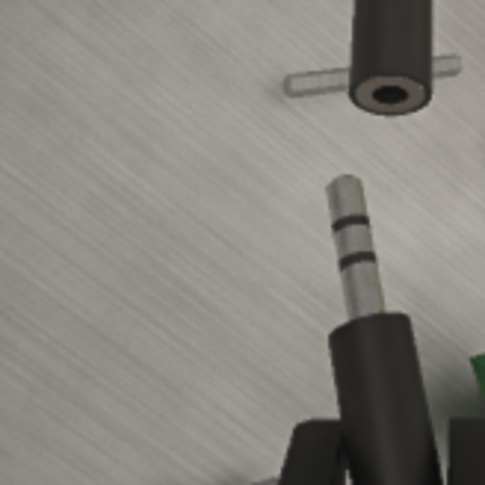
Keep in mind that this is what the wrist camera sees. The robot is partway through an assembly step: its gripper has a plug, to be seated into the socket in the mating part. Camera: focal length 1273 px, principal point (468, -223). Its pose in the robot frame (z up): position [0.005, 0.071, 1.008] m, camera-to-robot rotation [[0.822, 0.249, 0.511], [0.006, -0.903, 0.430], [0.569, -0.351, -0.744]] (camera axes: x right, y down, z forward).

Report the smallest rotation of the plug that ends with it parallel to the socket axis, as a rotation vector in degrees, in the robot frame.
[4, -4, -11]
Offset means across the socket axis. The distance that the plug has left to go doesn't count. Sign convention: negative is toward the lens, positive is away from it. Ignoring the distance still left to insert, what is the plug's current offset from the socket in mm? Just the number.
-4
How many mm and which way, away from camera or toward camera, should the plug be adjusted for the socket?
4 mm away from the camera.
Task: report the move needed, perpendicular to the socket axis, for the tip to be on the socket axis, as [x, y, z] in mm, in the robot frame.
[5.6, -1.3, -1.1]
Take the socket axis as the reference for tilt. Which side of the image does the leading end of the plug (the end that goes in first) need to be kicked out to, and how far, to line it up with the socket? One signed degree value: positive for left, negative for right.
-13°
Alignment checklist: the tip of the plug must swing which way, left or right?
right
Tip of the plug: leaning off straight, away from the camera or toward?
Toward
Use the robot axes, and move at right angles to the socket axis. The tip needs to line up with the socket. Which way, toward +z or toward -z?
-z
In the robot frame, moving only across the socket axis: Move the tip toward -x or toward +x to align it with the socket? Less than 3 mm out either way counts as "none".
+x
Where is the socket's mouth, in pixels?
(390, 94)
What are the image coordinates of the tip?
(342, 180)
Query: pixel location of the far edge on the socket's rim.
(389, 104)
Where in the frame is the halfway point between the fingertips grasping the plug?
(398, 444)
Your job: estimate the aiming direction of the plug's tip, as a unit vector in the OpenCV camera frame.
[-0.23, -0.73, 0.64]
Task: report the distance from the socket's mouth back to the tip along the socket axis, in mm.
12
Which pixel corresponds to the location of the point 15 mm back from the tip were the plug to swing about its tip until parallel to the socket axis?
(333, 342)
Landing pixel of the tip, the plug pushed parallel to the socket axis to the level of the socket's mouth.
(349, 73)
